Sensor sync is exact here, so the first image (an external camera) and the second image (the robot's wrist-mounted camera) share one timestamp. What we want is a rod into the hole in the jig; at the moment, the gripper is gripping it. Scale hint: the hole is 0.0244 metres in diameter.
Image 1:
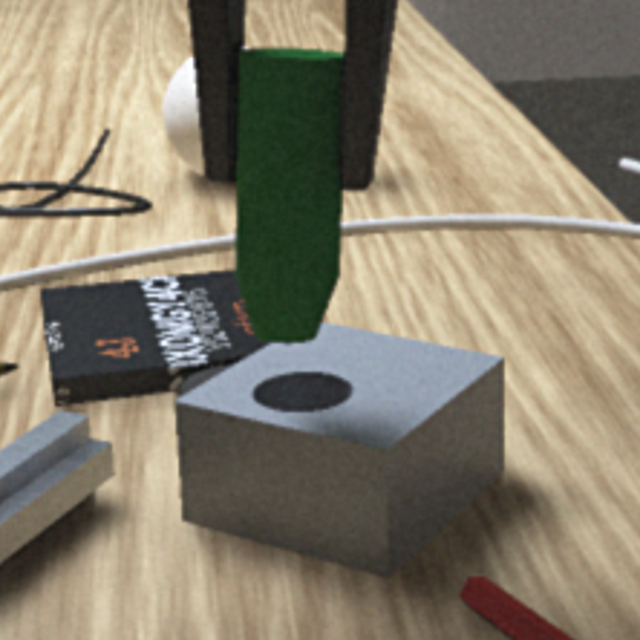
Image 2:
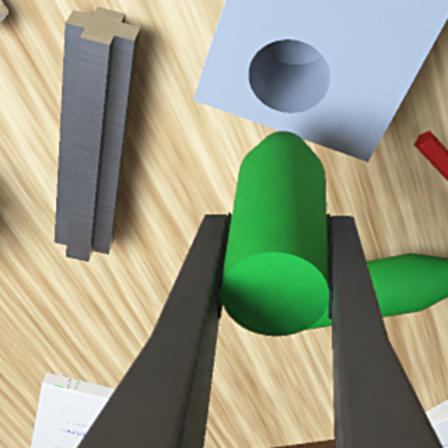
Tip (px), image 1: [285, 335]
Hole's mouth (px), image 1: [302, 391]
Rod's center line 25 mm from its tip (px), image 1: [288, 228]
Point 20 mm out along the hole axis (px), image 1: [299, 314]
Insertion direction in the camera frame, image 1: [0.01, 0.95, 0.30]
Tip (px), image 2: [283, 153]
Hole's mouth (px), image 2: [289, 77]
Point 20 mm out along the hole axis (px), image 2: [284, 114]
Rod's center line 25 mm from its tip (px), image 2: [280, 199]
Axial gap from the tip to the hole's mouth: 20 mm
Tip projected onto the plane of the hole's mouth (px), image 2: [288, 115]
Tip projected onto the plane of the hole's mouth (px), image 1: [289, 414]

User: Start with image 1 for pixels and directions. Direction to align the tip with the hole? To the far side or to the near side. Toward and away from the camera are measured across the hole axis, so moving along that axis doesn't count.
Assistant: Far side

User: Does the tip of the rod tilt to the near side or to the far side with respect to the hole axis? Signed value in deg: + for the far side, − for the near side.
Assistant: -5

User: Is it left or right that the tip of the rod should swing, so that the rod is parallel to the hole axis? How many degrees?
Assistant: Right, 4 deg

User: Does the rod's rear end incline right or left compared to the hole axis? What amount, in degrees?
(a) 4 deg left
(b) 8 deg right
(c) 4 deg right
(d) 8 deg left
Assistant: c

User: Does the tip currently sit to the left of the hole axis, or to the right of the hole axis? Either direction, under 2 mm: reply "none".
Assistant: Left

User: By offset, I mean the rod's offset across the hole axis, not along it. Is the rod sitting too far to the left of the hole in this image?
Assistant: Yes

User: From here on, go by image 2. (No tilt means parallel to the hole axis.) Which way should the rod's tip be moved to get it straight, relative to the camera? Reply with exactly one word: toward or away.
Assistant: toward

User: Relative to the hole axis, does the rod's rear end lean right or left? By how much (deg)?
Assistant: Right, 2 deg
